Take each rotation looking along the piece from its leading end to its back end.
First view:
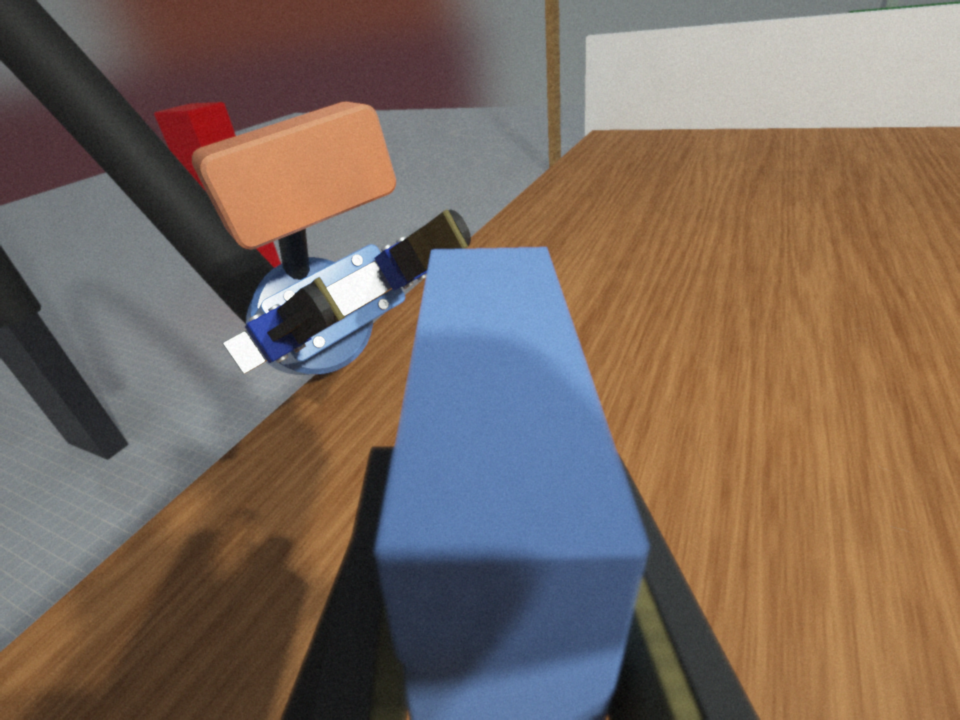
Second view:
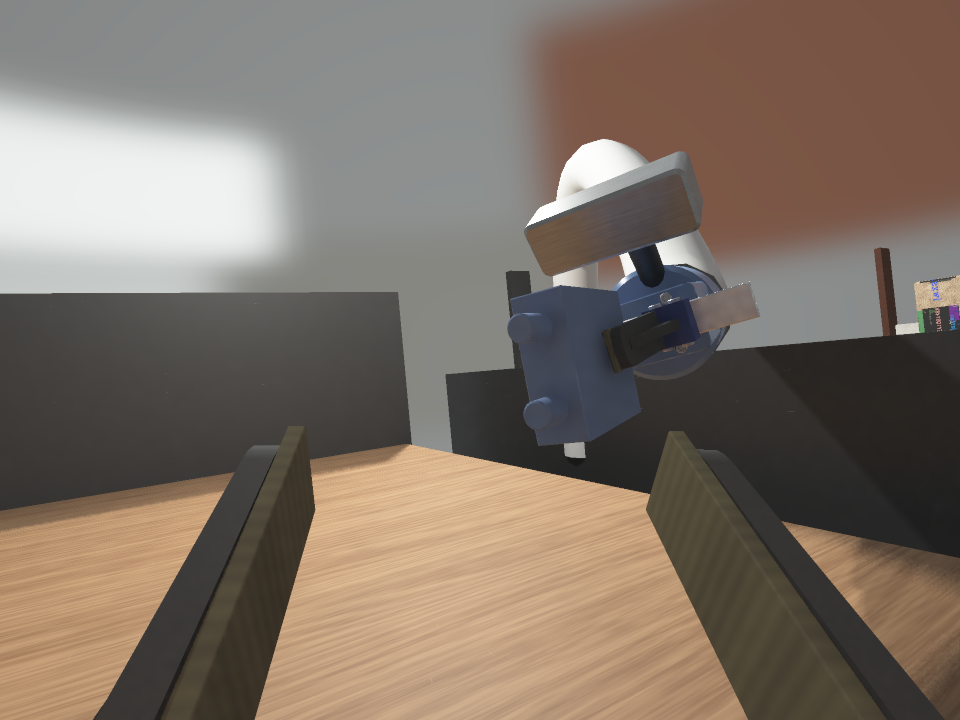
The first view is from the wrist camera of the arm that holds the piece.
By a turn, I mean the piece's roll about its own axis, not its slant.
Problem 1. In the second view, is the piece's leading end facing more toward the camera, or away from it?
toward
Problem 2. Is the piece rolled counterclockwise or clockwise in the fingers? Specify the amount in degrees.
clockwise, 5°
